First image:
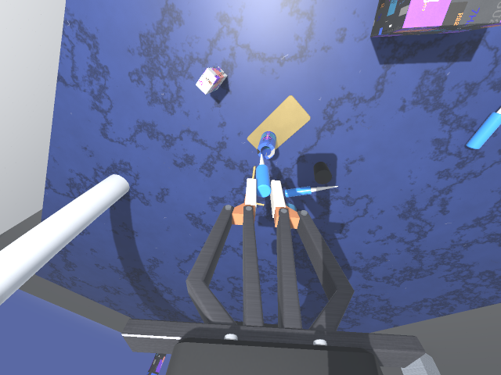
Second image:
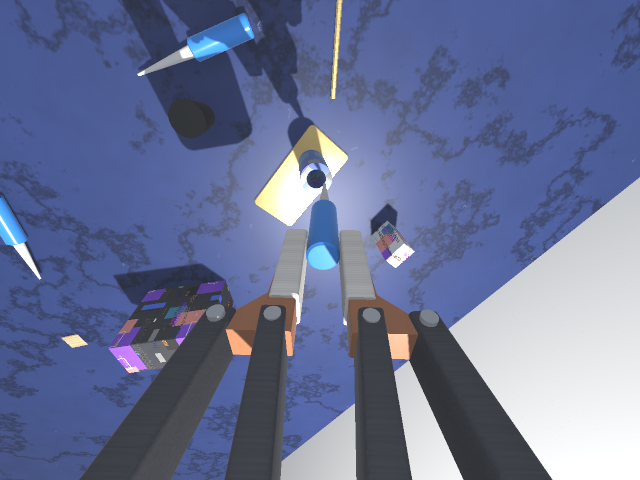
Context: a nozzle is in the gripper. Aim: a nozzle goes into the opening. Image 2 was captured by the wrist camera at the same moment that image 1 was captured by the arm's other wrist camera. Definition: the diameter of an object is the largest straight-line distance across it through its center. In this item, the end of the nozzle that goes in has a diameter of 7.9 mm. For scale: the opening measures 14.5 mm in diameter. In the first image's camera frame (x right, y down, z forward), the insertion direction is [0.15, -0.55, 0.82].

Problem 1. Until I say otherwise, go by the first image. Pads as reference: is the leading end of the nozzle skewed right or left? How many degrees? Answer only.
0°
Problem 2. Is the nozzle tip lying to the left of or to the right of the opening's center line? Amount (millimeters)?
left, 4.7 mm
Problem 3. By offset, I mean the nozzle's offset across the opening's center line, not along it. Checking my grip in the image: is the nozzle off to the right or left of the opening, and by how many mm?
Left, 4.7 mm
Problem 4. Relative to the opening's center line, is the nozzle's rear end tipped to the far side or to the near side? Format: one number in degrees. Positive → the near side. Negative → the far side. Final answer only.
3
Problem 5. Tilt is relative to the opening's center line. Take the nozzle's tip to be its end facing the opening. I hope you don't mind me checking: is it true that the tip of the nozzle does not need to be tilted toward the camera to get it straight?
No
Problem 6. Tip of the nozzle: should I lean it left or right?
Right.
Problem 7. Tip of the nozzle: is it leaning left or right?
Left.
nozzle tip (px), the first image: [261, 154]
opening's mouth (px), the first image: [265, 151]
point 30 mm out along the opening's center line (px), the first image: [263, 160]
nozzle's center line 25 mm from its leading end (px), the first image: [261, 162]
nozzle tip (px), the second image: [324, 183]
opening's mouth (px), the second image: [316, 179]
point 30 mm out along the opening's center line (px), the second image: [320, 192]
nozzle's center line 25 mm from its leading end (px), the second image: [324, 197]
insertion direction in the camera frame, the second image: [-0.10, -0.50, 0.86]
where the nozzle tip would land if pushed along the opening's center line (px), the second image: [322, 178]
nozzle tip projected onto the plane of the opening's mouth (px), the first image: [262, 150]
